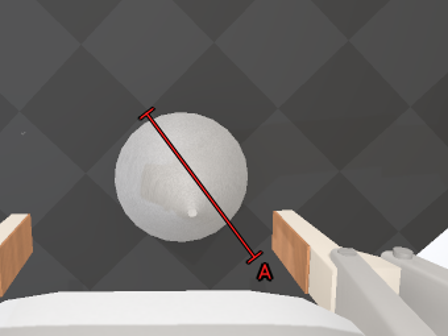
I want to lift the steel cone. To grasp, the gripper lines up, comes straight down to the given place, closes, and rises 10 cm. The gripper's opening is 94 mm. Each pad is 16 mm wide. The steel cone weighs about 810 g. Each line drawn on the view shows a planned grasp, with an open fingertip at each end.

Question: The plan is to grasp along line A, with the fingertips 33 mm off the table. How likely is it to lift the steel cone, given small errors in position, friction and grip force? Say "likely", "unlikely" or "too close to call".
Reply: unlikely
